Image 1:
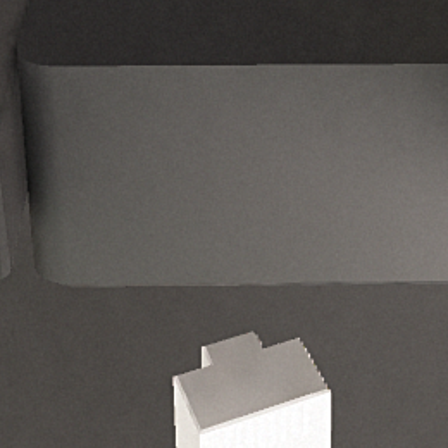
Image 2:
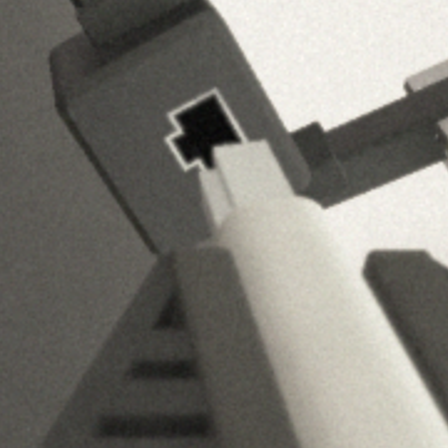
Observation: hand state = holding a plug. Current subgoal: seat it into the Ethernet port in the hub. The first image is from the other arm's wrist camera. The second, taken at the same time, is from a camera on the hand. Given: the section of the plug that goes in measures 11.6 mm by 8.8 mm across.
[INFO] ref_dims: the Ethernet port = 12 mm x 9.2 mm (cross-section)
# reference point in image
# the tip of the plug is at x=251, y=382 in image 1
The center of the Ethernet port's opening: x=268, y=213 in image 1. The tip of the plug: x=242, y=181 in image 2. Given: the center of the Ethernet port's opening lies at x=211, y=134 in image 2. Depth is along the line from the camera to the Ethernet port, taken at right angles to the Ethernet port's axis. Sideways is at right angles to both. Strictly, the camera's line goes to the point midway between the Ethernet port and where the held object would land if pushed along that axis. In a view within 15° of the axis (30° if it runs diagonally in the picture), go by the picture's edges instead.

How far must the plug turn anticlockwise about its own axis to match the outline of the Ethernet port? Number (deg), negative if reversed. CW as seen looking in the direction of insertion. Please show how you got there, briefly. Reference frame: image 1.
Across its tip, its midline runs from x=186, y=403 to x=314, y=361
Matched to the Ethernet port, that would run from x=182, y=382 to x=320, y=381
So it's rolled about 22° clockwise
=> 22

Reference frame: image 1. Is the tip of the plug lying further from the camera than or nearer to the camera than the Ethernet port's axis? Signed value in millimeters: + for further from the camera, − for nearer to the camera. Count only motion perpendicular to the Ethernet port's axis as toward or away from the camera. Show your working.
Image 1: tip at x=251, y=382, Ethernet port at x=268, y=213
Image 2: tip at x=242, y=181, Ethernet port at x=211, y=134
Let g be the gap along the axis, d the offset away from image 1's camera, and s the offset to the right in image 1
s ≈ -1.4 mm
In image 1 it looks 13.6 mm out along the axis: 0.8 g - 0.6 d = 13.6
In image 2 it looks 0.7 mm across the axis (right is positive): -1.0 d + 0.06 s = 0.7
Solving: g = 16.4 mm, d = -0.8 mm
=> -0.8

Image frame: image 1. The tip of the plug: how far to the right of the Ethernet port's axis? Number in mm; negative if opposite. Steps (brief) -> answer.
Tip at x=251, y=382, Ethernet port at x=268, y=213
Gap along the axis ≈ 16.4 mm
Pushed straight in, it lands at x=250, y=219
Its miss has a component of 17.5 px to the left
Scale that way ≈ 12.57 px/mm
Offset = 17.5 / 12.57 = 1.4 mm
=> -1.4

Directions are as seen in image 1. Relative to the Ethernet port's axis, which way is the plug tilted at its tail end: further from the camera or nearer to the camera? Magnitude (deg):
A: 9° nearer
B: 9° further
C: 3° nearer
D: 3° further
D
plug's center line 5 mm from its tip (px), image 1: x=252, y=426
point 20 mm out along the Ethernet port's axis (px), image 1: x=268, y=408
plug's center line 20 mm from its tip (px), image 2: x=285, y=281
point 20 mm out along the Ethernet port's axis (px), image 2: x=249, y=207
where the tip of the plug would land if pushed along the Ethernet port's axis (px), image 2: x=212, y=125
